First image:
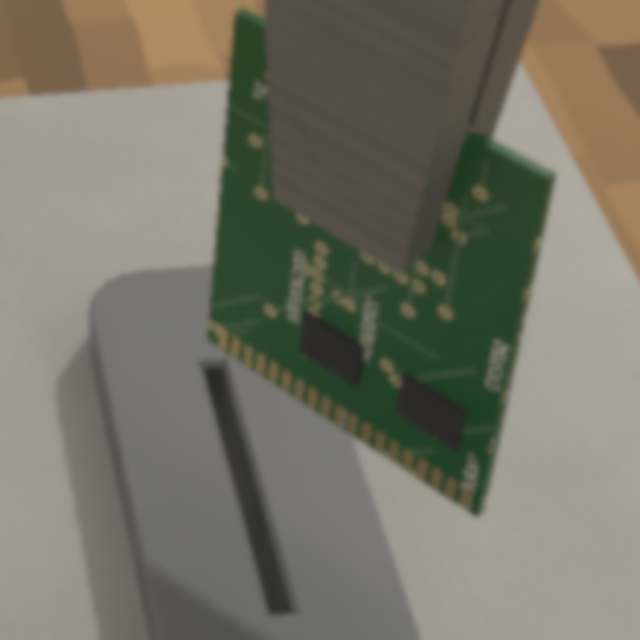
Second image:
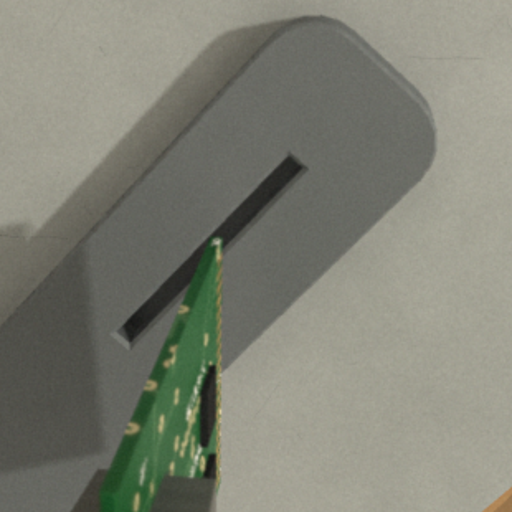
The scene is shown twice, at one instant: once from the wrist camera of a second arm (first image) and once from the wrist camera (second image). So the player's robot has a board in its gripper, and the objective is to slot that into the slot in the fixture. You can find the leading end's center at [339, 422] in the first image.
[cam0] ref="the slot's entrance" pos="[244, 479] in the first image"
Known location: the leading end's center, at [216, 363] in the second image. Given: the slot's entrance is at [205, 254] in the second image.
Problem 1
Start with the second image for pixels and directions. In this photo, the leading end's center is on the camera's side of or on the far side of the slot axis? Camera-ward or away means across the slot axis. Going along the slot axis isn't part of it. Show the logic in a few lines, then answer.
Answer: The second image: leading end at [216, 363], slot at [205, 254]
The first image: leading end at [339, 422], slot at [244, 479]
Let g be the gap along the axis, d the offset away from the second image's camera, and s the offset to the right in the second image
s ≈ 7.1 mm
In the second image it looks 14.1 mm out along the axis: 0.41 g + 0.91 d - 0.05 s = 14.1
In the first image it looks 8.3 mm out along the axis: 0.66 g - 0.58 d + 0.47 s = 8.3
Solving: g = 15.4 mm, d = 9.0 mm
Final answer: Far side
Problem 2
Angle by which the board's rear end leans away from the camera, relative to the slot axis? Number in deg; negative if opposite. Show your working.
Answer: If it were straight, the board would be seen about 29° from end-on
It's seen about 32° from end-on
Its rear end leans 32 - 29 = 3° away from the camera, so its leading end points towards the camera
Final answer: 3
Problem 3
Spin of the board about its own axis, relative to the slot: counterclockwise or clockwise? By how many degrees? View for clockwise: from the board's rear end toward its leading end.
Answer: Counterclockwise, 41°
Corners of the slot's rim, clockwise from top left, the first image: [201, 363], [223, 362], [293, 610], [269, 612]
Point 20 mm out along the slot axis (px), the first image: [252, 371]
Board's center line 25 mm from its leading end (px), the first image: [359, 283]
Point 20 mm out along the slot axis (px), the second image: [183, 308]
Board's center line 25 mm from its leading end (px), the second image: [181, 470]
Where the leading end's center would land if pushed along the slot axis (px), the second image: [230, 317]
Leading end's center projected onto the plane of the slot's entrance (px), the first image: [330, 505]
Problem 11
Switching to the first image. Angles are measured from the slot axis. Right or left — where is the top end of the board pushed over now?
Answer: It is pushed over to the right.
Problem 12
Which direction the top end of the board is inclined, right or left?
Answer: It is inclined to the right.
